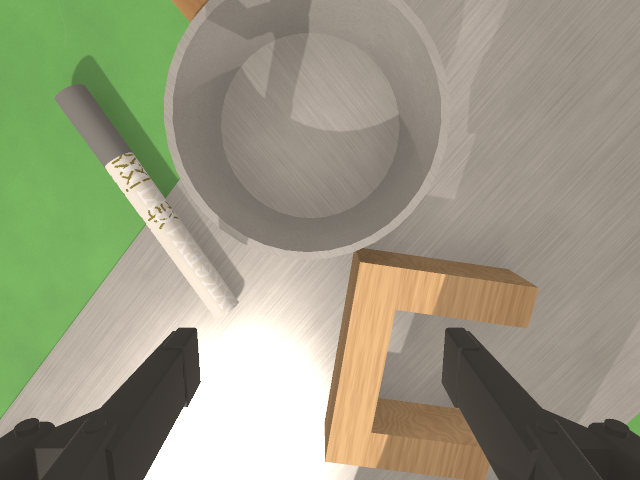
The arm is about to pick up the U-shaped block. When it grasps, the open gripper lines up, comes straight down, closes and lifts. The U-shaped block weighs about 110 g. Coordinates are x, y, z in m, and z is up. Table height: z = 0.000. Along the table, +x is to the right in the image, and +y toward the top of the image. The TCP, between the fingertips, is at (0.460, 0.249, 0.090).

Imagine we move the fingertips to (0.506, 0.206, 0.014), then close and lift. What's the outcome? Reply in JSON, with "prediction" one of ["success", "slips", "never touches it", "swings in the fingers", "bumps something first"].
{"prediction": "success"}

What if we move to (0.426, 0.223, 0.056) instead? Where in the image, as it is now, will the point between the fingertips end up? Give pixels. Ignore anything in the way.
(247, 369)

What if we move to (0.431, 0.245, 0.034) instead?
(263, 308)

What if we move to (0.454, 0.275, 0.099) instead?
(304, 295)

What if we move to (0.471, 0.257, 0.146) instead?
(372, 448)

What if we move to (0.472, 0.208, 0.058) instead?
(346, 402)

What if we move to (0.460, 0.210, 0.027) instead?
(321, 363)

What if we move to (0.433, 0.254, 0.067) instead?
(258, 318)
